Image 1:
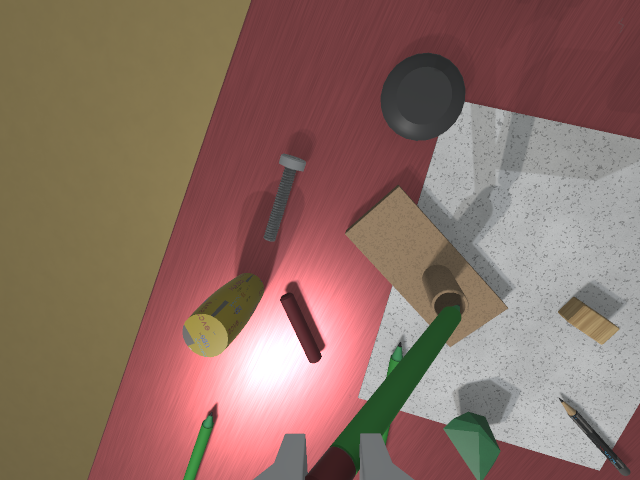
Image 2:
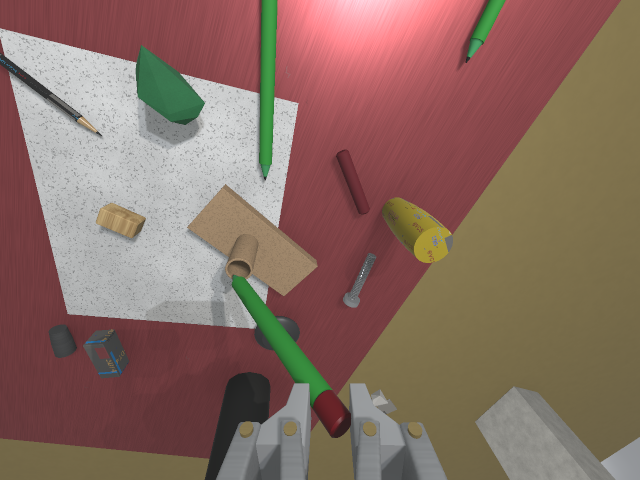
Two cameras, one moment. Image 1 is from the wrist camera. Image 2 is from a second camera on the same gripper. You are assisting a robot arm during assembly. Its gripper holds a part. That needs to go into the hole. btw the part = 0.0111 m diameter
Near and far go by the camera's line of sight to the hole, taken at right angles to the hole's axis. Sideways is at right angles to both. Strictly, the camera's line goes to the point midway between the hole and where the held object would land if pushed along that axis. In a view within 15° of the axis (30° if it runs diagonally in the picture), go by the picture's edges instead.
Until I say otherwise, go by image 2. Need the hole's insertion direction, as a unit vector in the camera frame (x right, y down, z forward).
[-0.11, -0.44, 0.89]

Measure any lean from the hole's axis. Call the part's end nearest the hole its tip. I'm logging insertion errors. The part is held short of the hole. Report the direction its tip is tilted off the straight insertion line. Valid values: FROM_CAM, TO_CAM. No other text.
FROM_CAM

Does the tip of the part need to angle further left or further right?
Further right

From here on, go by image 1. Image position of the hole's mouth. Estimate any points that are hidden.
(450, 306)

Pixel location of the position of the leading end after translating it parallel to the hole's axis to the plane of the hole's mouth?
(458, 303)

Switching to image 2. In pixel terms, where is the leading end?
(233, 274)

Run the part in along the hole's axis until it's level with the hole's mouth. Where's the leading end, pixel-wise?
(233, 273)

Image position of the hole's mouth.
(238, 270)

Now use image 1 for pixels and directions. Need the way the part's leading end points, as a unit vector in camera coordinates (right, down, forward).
[0.60, -0.25, 0.76]

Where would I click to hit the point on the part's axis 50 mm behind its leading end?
(428, 345)

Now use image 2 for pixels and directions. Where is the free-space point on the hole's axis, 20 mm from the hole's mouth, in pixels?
(234, 285)

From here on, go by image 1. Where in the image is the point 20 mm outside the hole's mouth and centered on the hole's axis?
(457, 322)

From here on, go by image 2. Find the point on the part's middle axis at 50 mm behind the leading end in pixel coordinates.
(256, 307)

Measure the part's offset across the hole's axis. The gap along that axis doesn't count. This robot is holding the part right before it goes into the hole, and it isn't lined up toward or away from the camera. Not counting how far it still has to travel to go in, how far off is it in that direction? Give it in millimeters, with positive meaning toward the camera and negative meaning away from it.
-3.8 mm

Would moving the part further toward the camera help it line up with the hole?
Yes

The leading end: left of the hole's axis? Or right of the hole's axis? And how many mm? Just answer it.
left, 3.2 mm

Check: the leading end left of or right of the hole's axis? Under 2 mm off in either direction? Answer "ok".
left

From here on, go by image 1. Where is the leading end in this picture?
(459, 305)
